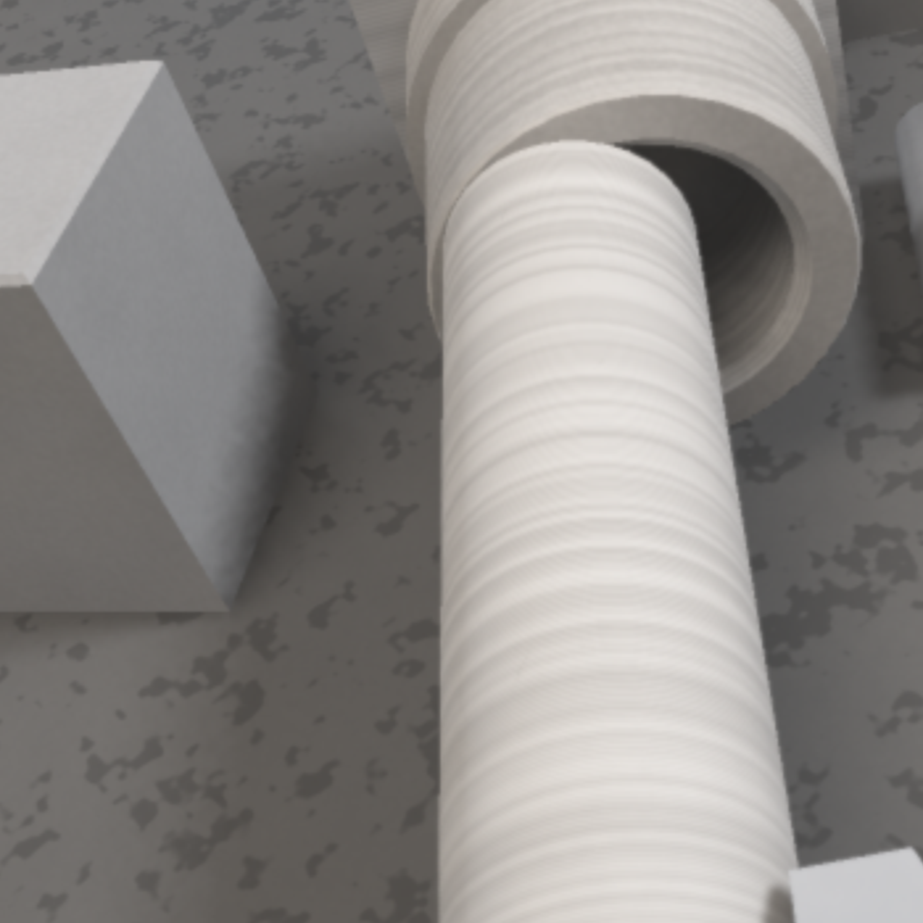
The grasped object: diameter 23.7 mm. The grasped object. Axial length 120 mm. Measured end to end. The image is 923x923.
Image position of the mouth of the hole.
(645, 287)

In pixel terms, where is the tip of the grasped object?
(570, 252)

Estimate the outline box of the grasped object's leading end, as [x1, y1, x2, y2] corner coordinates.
[444, 142, 696, 351]

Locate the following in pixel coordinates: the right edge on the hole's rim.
(796, 267)

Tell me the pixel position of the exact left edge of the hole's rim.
(495, 307)

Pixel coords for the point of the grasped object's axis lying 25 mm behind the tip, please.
(584, 431)

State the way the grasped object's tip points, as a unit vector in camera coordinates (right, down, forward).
[-0.07, -0.75, 0.66]

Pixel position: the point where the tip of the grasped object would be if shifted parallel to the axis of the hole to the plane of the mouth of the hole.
(570, 250)

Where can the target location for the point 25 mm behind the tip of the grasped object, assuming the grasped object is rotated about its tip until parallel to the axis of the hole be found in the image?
(589, 432)

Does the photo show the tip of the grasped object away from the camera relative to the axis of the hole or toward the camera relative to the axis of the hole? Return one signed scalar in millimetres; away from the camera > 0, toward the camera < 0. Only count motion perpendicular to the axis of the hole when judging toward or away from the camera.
-5.4

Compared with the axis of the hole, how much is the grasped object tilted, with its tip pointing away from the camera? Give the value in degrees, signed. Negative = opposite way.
+0.4

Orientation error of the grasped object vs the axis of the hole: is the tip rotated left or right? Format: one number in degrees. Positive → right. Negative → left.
+1.0

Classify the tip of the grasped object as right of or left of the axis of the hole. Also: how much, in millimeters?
6.7 mm left

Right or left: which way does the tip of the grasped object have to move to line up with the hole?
Right
